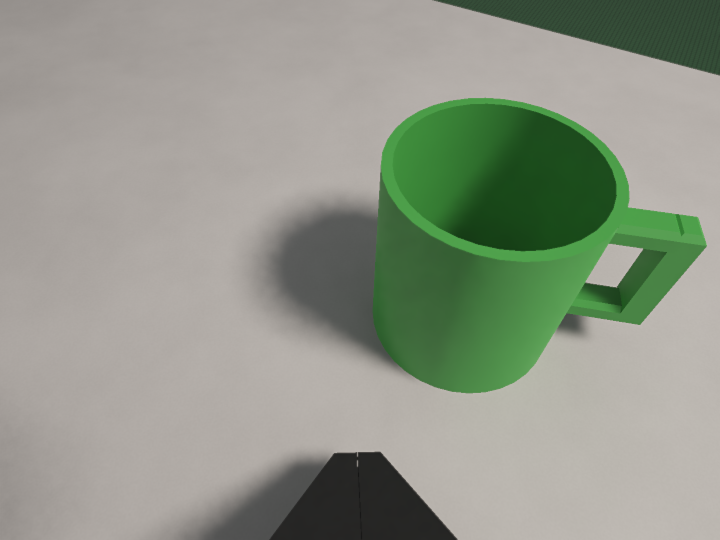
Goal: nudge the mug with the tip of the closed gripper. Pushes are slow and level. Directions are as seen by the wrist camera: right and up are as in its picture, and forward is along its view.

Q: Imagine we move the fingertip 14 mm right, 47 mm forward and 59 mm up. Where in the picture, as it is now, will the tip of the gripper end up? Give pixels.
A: (392, 279)

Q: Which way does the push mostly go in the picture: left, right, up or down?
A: up

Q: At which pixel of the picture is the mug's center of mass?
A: (490, 265)

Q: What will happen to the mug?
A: It slides, and turns clockwise by about 30° (seen from above).
